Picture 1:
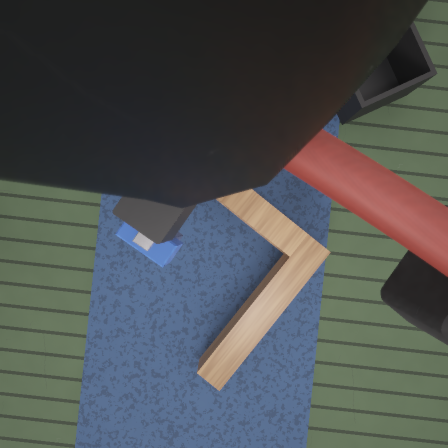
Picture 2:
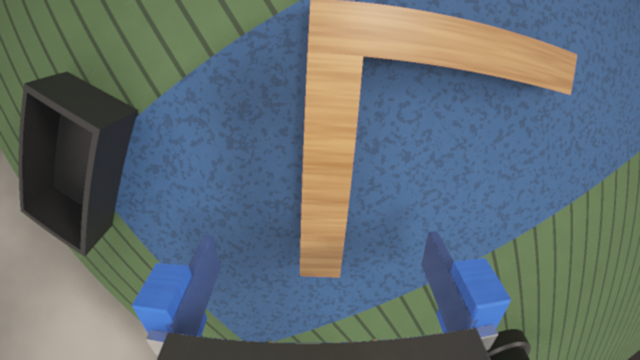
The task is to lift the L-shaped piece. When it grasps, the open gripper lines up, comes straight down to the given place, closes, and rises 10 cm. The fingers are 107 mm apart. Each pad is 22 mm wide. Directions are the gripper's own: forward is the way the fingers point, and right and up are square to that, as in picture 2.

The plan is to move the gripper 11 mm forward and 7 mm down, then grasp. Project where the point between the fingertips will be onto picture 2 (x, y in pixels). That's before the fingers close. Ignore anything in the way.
[320, 249]

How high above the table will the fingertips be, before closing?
30 mm

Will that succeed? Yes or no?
No

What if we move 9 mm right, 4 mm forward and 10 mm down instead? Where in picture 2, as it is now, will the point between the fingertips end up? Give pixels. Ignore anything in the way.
[337, 261]

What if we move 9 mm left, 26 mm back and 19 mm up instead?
[298, 257]
